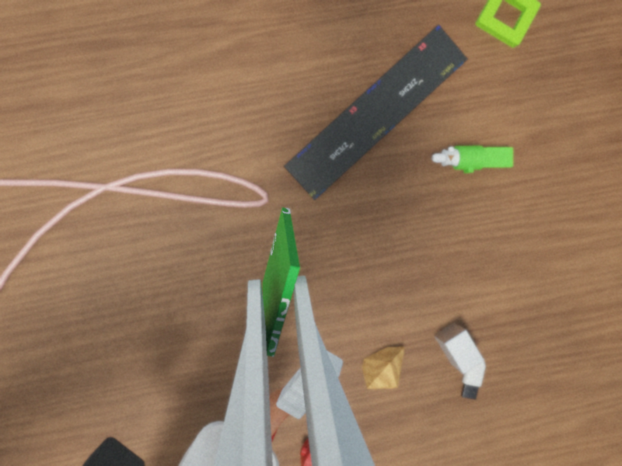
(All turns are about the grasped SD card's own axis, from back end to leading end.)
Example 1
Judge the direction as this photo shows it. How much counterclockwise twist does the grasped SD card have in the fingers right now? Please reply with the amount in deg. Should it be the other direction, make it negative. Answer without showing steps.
-17
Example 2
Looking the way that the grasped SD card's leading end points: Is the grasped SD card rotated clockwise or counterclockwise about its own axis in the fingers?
clockwise
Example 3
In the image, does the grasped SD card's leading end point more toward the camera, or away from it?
away
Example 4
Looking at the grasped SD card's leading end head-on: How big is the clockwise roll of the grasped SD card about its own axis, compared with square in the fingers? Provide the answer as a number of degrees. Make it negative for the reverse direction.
-17
